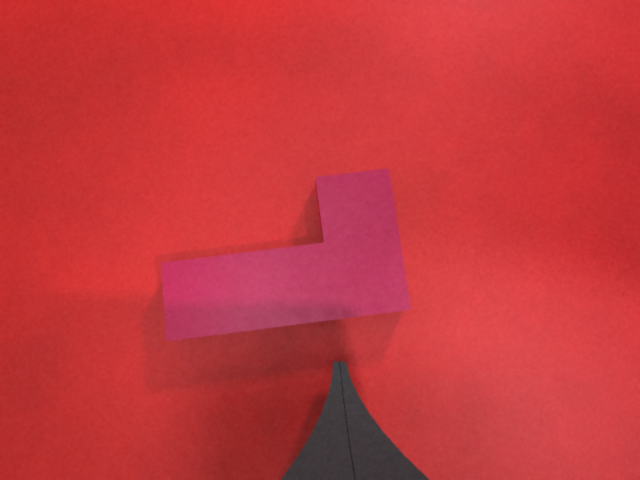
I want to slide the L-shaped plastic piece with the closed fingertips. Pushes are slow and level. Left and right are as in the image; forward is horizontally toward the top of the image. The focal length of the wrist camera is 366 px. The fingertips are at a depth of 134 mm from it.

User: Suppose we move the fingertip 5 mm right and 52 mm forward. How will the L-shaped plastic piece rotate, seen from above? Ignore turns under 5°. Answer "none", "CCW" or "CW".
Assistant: CCW

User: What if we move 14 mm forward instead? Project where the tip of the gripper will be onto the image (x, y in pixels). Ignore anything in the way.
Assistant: (338, 330)

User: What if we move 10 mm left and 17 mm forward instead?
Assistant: (313, 321)

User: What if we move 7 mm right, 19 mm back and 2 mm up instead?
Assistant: (359, 425)
